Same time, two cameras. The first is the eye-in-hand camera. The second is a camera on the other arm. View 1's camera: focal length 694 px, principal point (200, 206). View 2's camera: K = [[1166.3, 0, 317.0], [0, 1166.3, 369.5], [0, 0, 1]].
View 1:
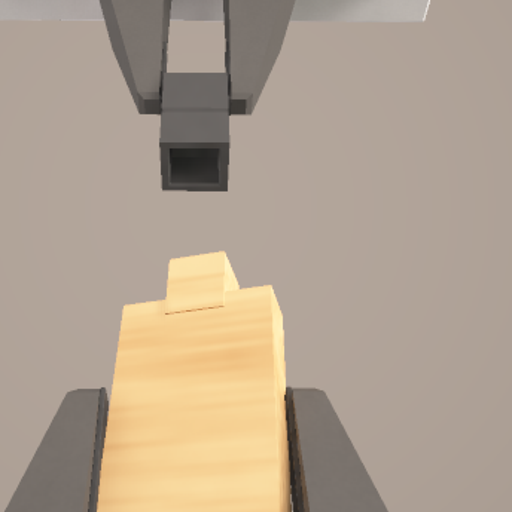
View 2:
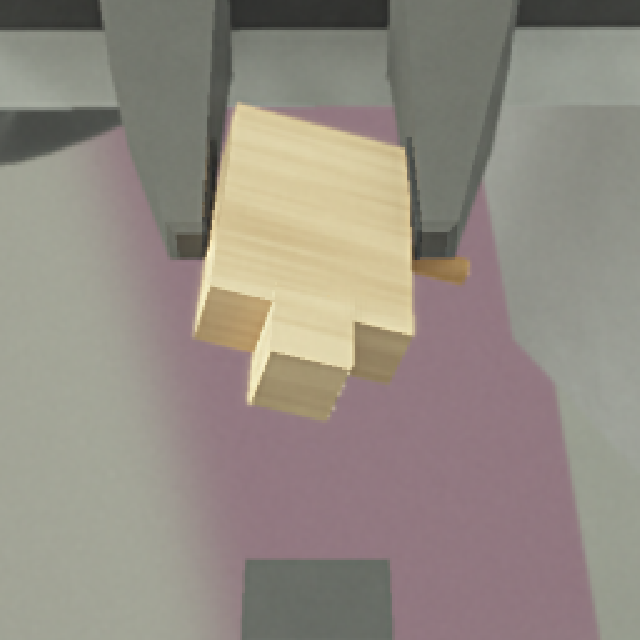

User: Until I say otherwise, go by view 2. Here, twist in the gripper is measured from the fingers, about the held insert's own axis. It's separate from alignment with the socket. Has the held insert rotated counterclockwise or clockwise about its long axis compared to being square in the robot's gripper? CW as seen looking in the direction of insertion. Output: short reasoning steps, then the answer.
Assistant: Across its leading end, its midline runs from (260, 378) to (338, 396)
Square in the fingers, that would run from (259, 386) to (339, 388)
So it's rolled about 17° counterclockwise
So: counterclockwise

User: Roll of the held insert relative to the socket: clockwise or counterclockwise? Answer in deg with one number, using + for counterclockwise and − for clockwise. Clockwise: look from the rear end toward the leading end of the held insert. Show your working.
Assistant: Across its leading end, its midline runs from (260, 378) to (338, 396)
Matched to the socket, that would run from (259, 386) to (339, 388)
So it's rolled about 17° counterclockwise
So: 17

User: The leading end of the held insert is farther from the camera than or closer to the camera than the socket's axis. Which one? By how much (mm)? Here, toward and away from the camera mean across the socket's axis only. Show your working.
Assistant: View 2: leading end at (299, 387), socket at (317, 599)
View 1: leading end at (205, 271), socket at (194, 167)
Let g be the gap along the axis, d the offset away from view 2's camera, and s the offset to the right in view 2
s ≈ -2.1 mm
In view 2 it looks 24.1 mm out along the axis: 0.83 g - 0.56 d - 0.01 s = 24.1
In view 1 it looks 18.2 mm out along the axis: 0.7 g + 0.71 d + 0.02 s = 18.2
Solving: g = 27.8 mm, d = -1.7 mm
So: closer, 1.7 mm

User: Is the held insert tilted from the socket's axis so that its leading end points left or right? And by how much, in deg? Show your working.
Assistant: Leading end at (299, 387)
30 mm back along its center line: (310, 225)
If it were straight, that would be at (302, 226)
The difference has a component of 8.4 px right
At about 7.47 px/mm, that's 8.4 / 7.47 = 1.1 mm
Its rear end leans asin(1.1 / 30) = 2° that way, so its leading end points left
So: left, 2°

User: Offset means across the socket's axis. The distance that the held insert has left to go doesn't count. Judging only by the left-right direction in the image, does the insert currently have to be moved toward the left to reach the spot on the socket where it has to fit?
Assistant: No

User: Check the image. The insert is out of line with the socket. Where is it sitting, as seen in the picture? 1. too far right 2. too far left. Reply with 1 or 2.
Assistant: 2
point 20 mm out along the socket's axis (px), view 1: (193, 243)
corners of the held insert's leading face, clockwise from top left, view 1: (171, 259), (223, 251), (237, 283), (187, 290)
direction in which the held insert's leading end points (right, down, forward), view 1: [0.04, -0.73, 0.68]
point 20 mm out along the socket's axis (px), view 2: (317, 448)
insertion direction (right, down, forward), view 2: [0.00, 0.71, -0.71]
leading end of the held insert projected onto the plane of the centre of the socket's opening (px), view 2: (296, 589)
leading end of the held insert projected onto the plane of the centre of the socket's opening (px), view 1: (204, 161)
